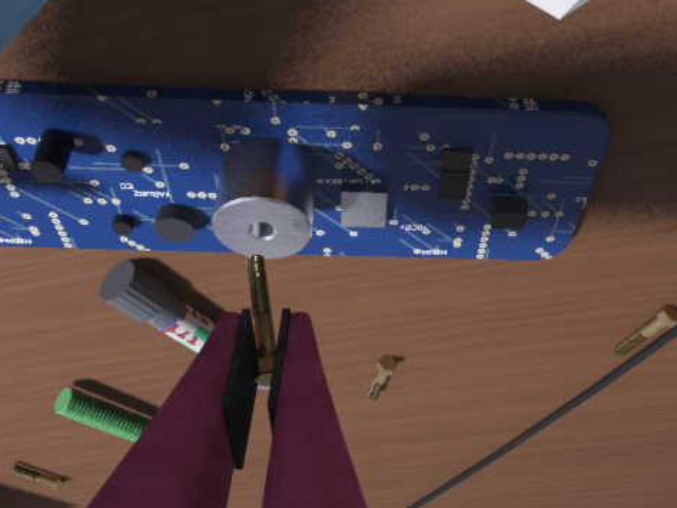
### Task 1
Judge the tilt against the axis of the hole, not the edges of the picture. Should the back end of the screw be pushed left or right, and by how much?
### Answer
Left, 12°

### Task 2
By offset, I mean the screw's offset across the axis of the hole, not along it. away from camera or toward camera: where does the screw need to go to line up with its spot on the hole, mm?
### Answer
away from camera, 4 mm
